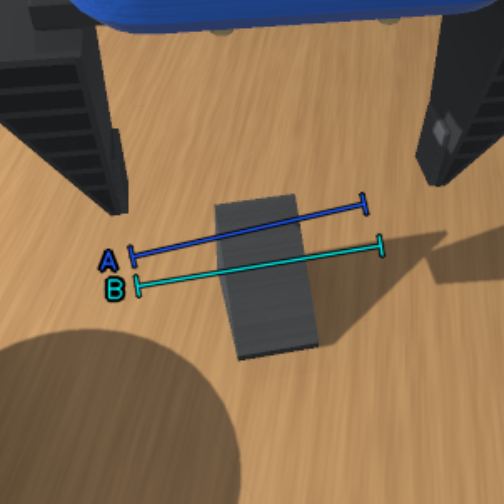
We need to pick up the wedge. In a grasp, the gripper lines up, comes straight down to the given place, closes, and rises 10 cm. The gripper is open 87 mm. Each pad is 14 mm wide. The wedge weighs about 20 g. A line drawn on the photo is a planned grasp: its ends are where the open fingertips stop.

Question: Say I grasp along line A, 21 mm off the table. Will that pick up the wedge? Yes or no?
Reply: Yes
